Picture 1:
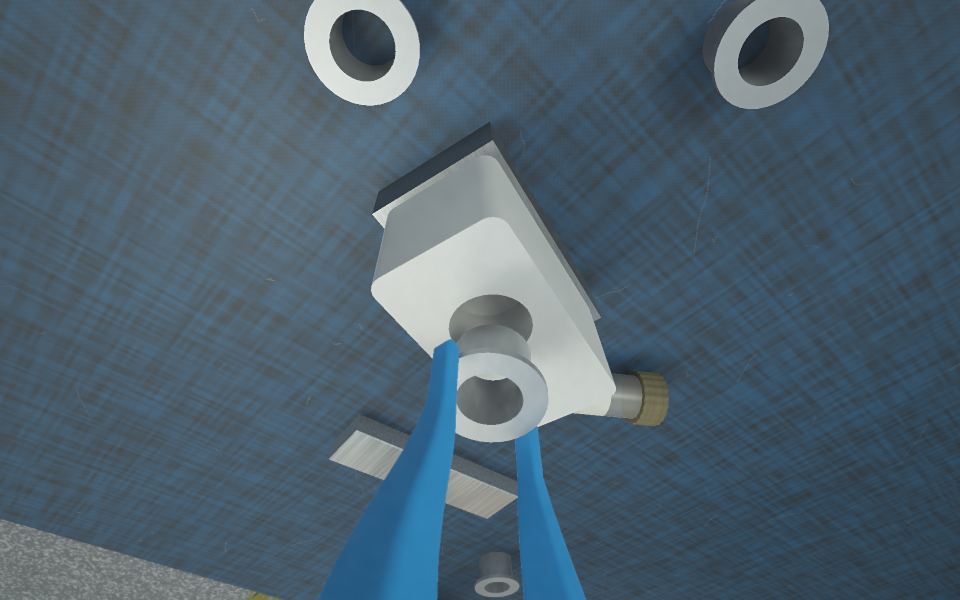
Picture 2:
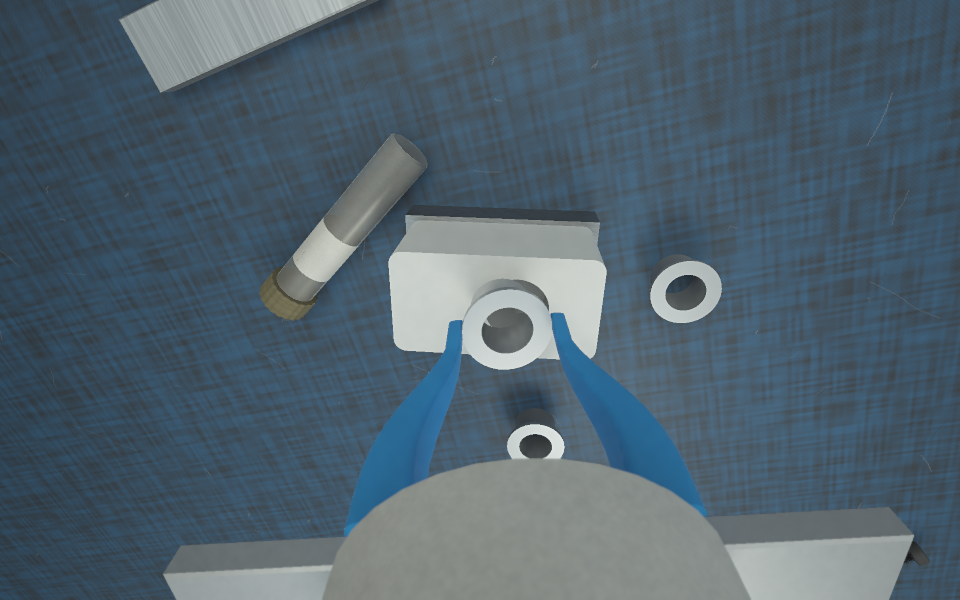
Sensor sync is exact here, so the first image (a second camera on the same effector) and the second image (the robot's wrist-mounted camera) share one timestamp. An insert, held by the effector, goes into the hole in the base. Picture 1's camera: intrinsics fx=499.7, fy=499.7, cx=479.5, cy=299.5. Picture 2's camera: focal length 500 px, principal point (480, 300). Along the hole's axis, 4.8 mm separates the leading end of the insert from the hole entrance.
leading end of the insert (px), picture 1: (492, 356)
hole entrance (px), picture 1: (490, 328)
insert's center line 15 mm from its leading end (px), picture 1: (489, 394)
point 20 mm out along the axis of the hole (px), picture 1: (495, 383)
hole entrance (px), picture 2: (516, 309)
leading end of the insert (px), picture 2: (501, 306)
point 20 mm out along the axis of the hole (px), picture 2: (515, 337)
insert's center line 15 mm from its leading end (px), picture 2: (506, 327)
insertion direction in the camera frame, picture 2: [0.08, -0.43, 0.90]
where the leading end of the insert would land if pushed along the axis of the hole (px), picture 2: (501, 300)
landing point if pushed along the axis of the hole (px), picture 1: (491, 344)

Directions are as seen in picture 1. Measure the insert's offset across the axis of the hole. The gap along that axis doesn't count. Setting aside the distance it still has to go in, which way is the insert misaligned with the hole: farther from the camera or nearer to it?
Farther

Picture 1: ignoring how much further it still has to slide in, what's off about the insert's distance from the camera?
it's too far

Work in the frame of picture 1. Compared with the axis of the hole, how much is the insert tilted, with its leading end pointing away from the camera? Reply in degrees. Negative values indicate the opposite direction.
8

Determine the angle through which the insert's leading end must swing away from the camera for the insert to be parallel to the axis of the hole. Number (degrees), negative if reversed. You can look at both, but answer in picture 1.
-8

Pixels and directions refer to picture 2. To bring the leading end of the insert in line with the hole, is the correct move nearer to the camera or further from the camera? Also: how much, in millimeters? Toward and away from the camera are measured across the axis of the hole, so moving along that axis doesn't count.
further, 2.9 mm

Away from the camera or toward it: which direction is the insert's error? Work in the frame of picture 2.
Toward the camera.
